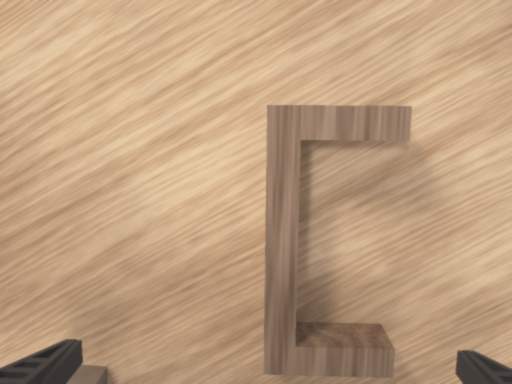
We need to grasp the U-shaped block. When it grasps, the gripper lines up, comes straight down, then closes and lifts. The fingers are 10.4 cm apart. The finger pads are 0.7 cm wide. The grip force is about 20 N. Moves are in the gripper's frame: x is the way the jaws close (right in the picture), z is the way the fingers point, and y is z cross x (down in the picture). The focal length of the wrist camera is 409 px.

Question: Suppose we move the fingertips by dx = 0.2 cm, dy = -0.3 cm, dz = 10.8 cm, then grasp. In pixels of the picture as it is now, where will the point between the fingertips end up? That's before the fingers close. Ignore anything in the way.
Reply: [272, 238]

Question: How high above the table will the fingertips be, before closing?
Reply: 0.6 cm

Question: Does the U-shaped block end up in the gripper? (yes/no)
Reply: yes

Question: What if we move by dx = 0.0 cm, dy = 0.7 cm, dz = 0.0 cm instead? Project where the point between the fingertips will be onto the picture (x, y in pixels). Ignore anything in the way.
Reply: [266, 379]

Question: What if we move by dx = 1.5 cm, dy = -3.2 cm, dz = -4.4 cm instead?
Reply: [358, 330]

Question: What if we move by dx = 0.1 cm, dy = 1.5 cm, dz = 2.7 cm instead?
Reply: [268, 351]
